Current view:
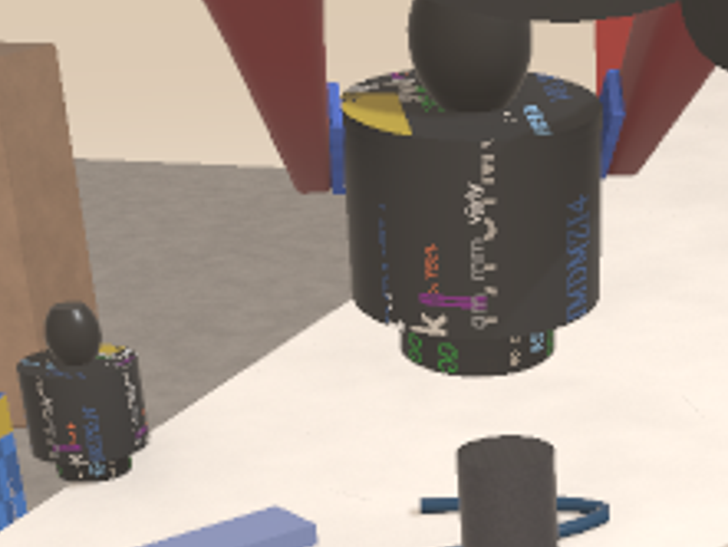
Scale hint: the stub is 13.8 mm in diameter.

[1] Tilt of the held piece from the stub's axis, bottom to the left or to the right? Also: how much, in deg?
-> left, 2.0°
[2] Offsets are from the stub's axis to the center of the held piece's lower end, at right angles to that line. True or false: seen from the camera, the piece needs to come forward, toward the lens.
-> True
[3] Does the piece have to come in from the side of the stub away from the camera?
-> Yes
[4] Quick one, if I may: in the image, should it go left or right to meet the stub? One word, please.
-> right
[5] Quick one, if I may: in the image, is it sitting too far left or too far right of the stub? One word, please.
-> left
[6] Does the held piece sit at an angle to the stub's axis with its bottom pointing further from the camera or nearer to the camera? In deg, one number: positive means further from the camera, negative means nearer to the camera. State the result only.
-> 6.7
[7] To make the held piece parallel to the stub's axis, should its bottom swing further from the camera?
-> no
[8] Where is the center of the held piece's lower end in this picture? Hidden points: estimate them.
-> (478, 346)
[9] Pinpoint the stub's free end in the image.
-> (505, 451)
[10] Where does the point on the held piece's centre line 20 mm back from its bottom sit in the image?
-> (474, 207)
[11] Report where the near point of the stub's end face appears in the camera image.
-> (506, 468)
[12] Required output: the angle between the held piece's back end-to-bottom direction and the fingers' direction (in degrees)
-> 48.7°
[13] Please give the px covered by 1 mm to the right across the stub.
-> 7.2
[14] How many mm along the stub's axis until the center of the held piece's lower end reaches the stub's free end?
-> 13 mm
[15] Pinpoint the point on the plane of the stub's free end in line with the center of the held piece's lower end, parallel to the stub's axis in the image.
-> (483, 436)
